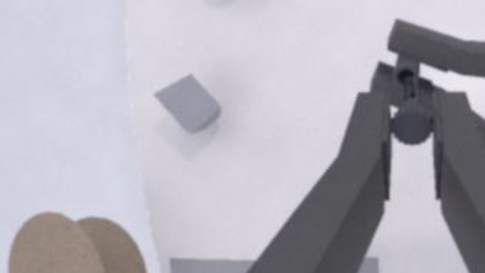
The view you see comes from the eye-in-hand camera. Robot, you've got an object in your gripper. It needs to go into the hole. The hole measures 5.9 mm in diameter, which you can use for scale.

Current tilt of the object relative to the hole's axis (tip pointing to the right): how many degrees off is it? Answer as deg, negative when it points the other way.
-3

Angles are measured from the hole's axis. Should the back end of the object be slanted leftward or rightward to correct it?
It should be slanted leftward.

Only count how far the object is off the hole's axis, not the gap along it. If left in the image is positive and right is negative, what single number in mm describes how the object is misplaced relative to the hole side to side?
-2.2 mm

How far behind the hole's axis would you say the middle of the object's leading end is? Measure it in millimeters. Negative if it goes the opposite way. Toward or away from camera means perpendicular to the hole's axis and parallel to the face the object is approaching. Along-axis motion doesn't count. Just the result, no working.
-0.3

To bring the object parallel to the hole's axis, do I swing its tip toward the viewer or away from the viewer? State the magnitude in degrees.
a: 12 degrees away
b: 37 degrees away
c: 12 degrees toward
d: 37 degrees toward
a

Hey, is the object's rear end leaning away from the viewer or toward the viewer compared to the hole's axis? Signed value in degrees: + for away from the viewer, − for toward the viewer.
+12

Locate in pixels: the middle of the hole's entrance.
[405, 77]

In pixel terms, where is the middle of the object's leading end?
[411, 82]

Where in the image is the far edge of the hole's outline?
[404, 85]

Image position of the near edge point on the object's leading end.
[412, 76]

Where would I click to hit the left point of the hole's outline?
[397, 76]

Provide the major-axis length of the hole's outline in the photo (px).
17 px

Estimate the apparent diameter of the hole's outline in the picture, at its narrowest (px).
16 px

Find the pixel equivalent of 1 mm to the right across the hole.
2.9

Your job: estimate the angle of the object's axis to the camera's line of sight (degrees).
29 degrees

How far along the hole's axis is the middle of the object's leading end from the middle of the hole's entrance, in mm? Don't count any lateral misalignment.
6.1 mm

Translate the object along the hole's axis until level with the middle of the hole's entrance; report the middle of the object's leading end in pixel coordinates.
[412, 77]

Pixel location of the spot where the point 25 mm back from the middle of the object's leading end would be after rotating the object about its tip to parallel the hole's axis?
[409, 107]

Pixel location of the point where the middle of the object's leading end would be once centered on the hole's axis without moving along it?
[405, 82]
